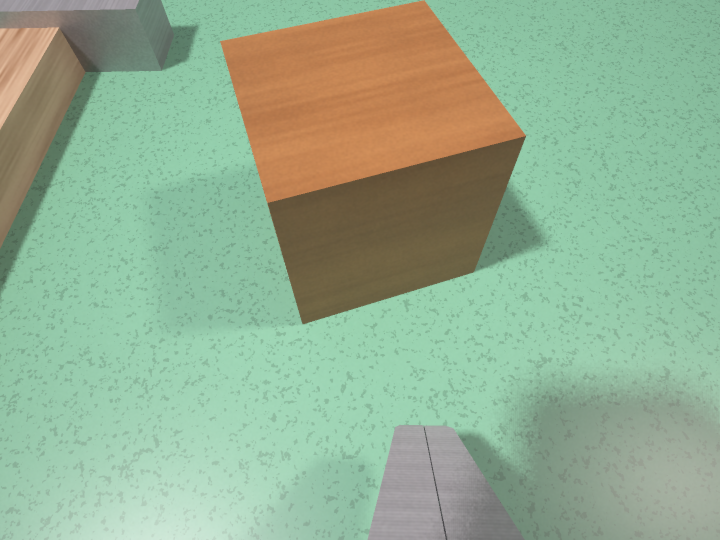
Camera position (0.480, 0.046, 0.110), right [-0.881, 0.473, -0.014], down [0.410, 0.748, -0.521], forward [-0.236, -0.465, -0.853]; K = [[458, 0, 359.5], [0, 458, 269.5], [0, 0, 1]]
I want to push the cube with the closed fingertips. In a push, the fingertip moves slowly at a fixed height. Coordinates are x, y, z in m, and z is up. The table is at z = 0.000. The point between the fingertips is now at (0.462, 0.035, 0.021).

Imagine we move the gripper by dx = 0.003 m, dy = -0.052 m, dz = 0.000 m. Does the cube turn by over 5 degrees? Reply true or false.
true

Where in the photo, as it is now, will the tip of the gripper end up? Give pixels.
(293, 239)

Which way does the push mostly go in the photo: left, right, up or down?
up

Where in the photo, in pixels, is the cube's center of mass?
(360, 169)

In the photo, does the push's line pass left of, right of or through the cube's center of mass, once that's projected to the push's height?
Left of it

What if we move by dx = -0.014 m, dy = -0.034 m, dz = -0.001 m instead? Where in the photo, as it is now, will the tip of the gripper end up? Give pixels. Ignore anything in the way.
(394, 269)
